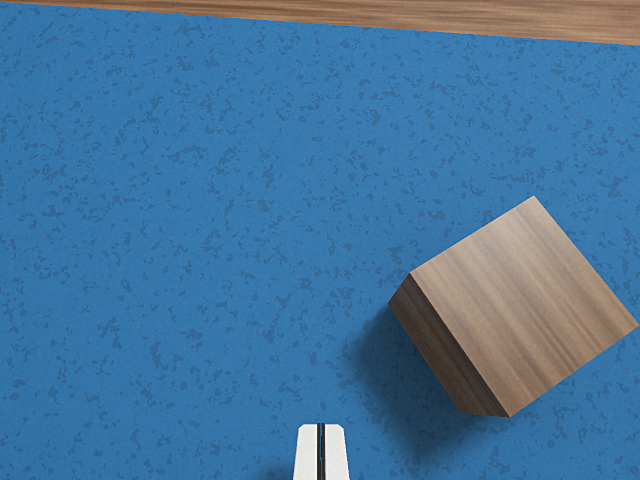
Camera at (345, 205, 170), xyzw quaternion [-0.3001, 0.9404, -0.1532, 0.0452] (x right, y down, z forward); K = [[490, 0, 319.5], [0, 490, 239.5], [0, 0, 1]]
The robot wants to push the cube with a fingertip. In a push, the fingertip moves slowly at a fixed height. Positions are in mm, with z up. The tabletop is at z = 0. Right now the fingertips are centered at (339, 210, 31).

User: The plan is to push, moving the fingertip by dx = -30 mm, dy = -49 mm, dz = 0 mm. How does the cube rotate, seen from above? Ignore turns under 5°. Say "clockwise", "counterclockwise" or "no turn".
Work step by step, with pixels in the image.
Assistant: The push goes from (320, 431) to (509, 346).
In the image, it goes mostly right.
The center of mass is at (494, 312). Projected to the push's height, it's at (505, 307).
The push's line passes below the center of mass.
Pushing right, below the center of mass, turns it counterclockwise.
Answer: counterclockwise
